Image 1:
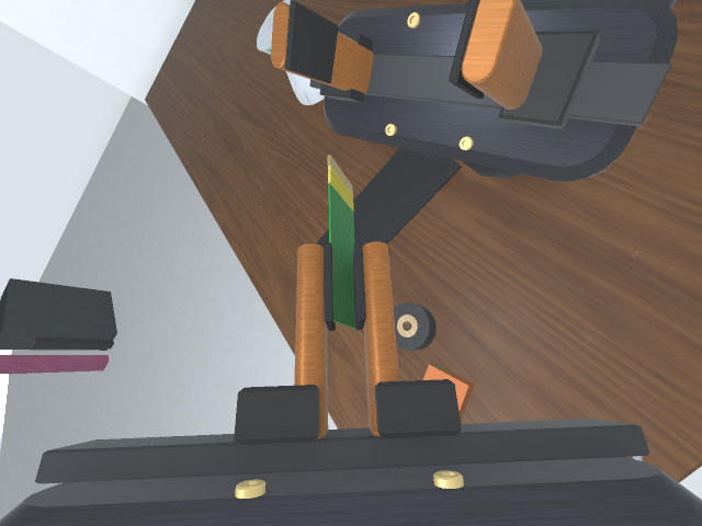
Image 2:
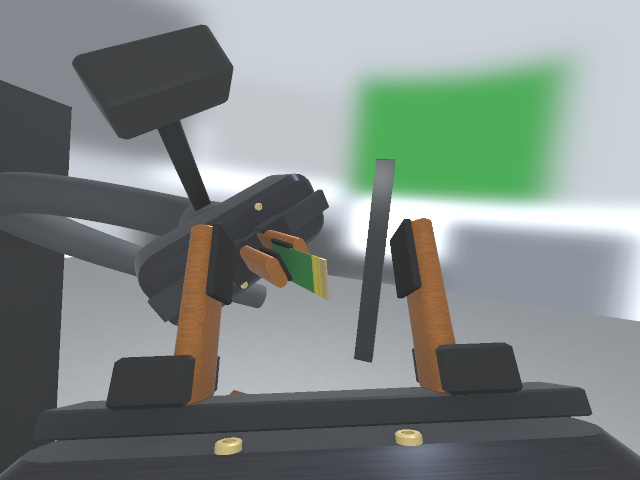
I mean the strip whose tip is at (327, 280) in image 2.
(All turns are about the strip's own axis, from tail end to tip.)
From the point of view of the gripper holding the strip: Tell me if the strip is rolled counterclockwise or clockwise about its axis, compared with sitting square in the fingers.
counterclockwise
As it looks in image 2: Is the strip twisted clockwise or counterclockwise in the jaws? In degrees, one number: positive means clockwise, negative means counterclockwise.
22.8
